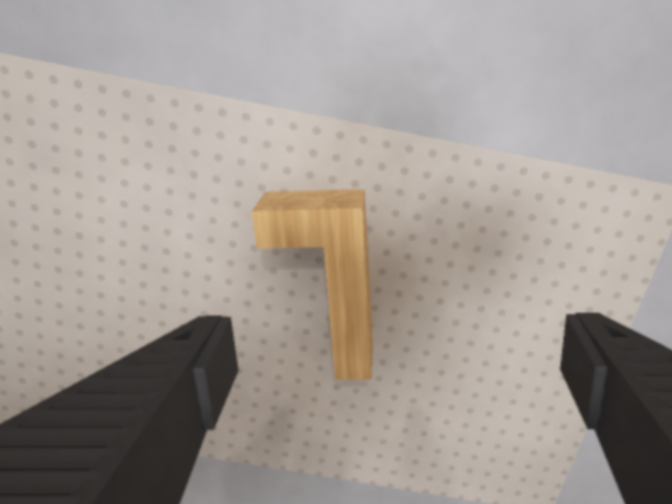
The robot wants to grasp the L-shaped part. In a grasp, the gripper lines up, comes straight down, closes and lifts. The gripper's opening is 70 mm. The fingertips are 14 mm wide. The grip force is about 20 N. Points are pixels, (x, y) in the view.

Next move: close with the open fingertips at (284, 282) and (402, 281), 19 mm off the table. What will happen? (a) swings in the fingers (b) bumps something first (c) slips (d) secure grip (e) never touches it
d
